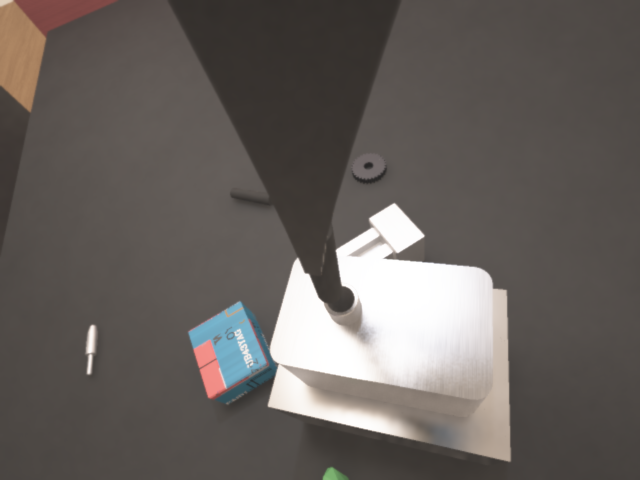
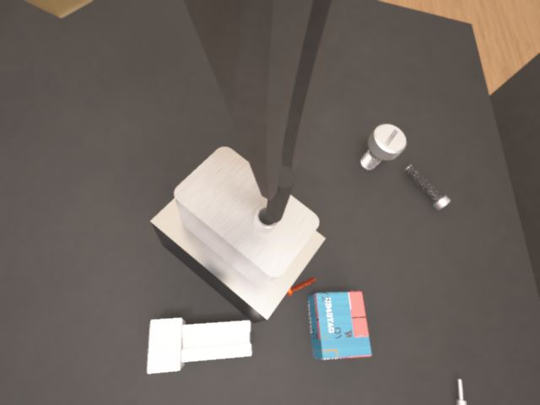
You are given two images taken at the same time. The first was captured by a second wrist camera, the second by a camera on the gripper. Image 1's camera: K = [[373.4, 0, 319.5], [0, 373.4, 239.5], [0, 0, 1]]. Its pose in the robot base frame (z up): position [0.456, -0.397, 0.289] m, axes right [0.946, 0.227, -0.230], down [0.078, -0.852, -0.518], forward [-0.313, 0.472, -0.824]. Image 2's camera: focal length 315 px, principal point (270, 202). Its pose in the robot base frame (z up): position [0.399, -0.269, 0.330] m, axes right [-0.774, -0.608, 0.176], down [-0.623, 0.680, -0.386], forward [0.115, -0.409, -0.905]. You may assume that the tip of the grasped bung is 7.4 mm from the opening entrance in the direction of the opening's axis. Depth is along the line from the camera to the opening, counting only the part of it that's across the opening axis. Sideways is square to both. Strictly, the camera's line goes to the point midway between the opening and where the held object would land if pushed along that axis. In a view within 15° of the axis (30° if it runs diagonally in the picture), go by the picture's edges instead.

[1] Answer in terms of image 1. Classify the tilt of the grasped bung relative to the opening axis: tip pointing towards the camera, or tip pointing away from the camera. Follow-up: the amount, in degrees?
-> Away, 3°
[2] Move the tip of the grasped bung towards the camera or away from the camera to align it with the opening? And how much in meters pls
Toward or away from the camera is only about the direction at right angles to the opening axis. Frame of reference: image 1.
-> Towards, 0.0016 m
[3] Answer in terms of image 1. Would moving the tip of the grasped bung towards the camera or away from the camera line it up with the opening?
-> Towards
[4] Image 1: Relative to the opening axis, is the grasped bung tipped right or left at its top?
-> Right
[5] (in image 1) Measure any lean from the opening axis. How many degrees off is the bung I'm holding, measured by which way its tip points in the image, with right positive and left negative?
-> -5°
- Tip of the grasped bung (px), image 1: (329, 291)
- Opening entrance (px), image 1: (340, 298)
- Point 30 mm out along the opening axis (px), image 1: (324, 265)
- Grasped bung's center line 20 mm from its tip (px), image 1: (323, 268)
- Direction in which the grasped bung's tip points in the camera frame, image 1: [0.13, 0.52, 0.84]
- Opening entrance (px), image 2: (267, 216)
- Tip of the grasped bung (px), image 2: (274, 214)
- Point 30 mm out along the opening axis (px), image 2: (277, 196)
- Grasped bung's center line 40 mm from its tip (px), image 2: (282, 182)
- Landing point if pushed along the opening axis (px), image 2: (271, 219)
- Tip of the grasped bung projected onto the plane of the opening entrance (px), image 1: (333, 298)
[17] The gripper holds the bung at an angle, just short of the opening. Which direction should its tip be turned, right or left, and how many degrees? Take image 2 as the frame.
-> Left, 6 degrees
